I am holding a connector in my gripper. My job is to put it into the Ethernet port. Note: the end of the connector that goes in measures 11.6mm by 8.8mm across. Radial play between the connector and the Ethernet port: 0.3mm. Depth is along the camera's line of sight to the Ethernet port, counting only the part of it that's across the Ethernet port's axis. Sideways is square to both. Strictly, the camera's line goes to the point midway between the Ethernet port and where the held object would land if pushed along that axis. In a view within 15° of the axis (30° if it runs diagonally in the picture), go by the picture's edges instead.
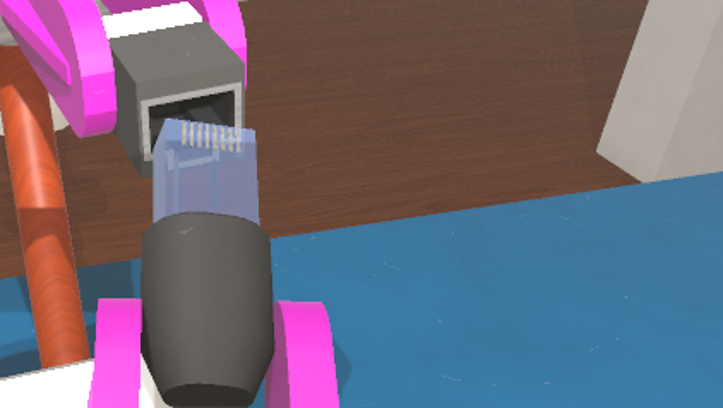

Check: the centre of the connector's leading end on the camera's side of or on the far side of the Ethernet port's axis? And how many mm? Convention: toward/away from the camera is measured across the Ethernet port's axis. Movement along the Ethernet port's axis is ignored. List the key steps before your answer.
Leading end at [203, 137], Ethernet port at [192, 122]
Gap along the axis ≈ 9.3 mm
Pushed straight in, it lands at [181, 107]
Its miss has a component of 17.9 px towards the camera
Scale that way ≈ 6.26 px/mm
Offset = 17.9 / 6.26 = 2.9 mm
Final answer: 2.9 mm to the camera's side
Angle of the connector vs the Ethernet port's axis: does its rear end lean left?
Yes
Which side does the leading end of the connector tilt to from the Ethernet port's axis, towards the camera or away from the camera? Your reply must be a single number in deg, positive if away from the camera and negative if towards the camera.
-15
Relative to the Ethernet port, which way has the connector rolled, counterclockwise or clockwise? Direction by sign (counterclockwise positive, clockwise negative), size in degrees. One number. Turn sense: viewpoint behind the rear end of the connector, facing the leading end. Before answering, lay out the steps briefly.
Across its leading end, its midline runs from [159, 131] to [247, 143]
Matched to the Ethernet port, that would run from [158, 137] to [249, 138]
So it's rolled about 12° clockwise
Final answer: -12
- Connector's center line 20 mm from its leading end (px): [205, 274]
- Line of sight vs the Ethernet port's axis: 32°
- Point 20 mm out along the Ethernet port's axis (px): [244, 191]
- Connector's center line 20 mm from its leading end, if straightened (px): [261, 215]
